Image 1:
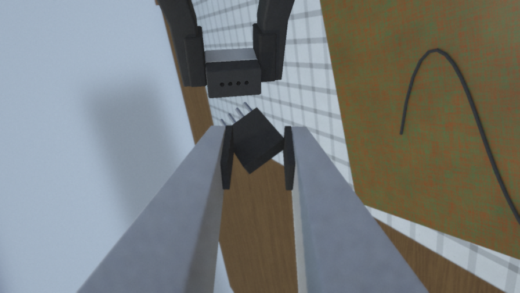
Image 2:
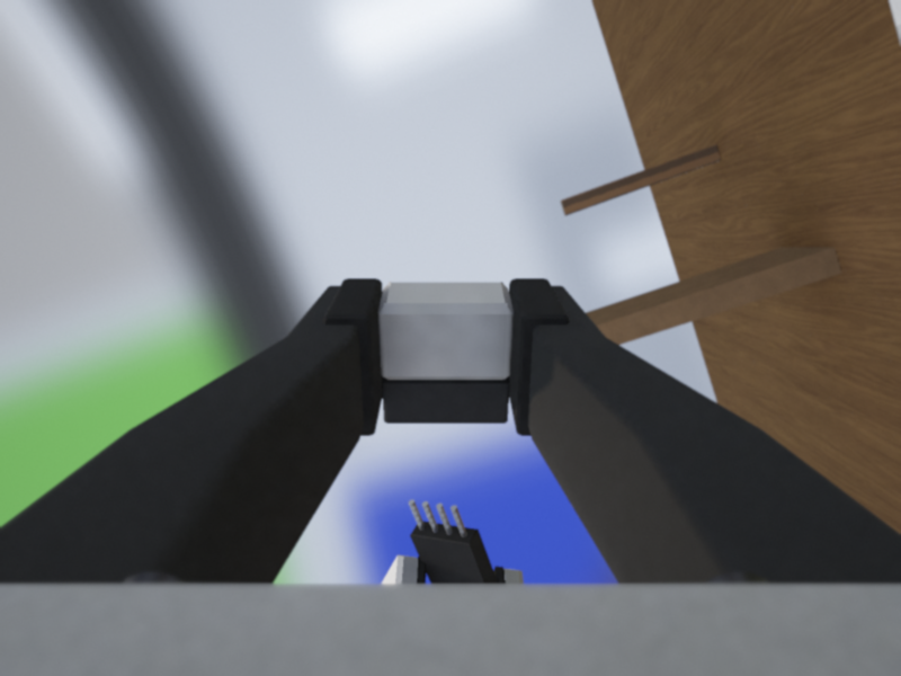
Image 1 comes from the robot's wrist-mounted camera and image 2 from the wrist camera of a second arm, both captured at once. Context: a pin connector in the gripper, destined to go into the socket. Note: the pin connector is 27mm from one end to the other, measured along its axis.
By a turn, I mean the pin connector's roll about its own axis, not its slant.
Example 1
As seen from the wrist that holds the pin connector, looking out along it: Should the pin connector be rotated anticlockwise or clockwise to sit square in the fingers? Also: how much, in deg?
26° clockwise
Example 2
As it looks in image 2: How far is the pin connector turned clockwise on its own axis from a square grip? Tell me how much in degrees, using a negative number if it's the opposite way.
26
